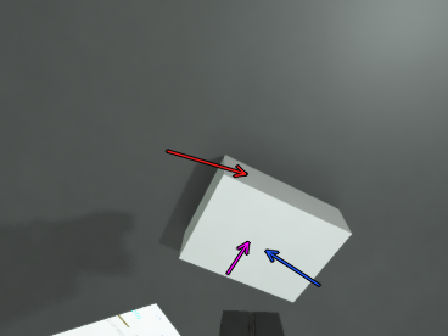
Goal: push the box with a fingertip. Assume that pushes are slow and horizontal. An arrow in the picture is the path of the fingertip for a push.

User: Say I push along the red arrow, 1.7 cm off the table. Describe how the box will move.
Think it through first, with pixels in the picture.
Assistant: The push goes from [167, 151] to [245, 173].
In the picture, it goes mostly right.
The center of mass is at [261, 232].
The push's line passes above the center of mass.
Pushing right, above the center of mass, turns it clockwise.
Answer: It slides, and turns clockwise by about 20° (seen from above).
